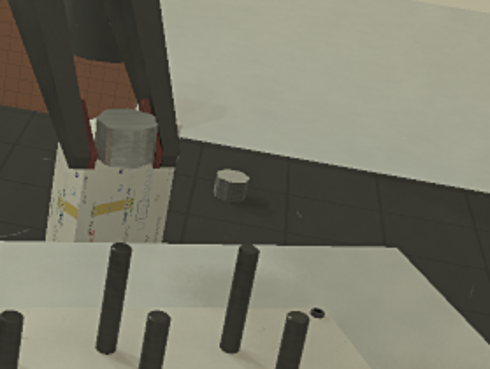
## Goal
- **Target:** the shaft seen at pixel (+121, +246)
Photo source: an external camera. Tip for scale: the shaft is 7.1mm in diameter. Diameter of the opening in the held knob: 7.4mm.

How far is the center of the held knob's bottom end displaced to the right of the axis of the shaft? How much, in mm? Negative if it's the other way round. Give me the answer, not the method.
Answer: -3.8
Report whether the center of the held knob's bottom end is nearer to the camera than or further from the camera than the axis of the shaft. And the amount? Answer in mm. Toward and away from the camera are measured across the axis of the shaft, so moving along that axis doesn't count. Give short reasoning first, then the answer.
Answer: Leading end at (124, 157), shaft at (121, 246)
Gap along the axis ≈ 24.4 mm
Pushed straight on, it lands at (113, 225)
Its miss has a component of 20.0 px further from the camera
Scale that way ≈ 1.31 px/mm
Offset = 20.0 / 1.31 = 15.3 mm
=> further, 15.3 mm
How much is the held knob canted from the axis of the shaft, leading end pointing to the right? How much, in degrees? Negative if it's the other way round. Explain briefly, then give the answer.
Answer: Leading end at (124, 157)
10 mm back along its center line: (126, 128)
If it were straight, that would be at (128, 128)
The difference has a component of 1.9 px to the left
At about 3.11 px/mm, that's 1.9 / 3.11 = 0.6 mm
Its top leans asin(0.6 / 10) = 3° that way, so its leading end points to the right
=> 3
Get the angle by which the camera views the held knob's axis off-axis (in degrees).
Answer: 67°
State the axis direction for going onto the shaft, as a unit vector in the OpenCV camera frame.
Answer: [-0.13, 0.91, 0.39]
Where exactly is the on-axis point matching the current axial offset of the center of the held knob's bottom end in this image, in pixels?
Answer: (132, 177)
